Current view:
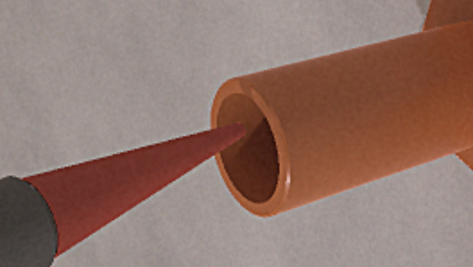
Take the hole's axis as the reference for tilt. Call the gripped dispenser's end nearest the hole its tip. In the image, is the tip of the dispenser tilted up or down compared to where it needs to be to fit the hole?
up

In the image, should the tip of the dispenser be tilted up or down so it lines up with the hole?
down

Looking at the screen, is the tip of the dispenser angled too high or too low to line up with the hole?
Too high

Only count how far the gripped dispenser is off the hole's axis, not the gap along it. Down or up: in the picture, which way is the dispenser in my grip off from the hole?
up

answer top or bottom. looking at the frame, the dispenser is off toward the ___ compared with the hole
top

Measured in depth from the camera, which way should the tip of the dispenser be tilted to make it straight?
Toward the camera

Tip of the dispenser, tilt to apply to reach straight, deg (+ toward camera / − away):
9.3°

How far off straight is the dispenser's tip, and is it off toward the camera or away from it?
9.3°, away from the camera

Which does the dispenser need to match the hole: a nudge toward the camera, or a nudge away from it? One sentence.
It needs a nudge away from the camera.

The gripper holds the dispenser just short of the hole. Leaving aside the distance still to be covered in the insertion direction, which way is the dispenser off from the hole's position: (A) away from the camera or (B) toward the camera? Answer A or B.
B
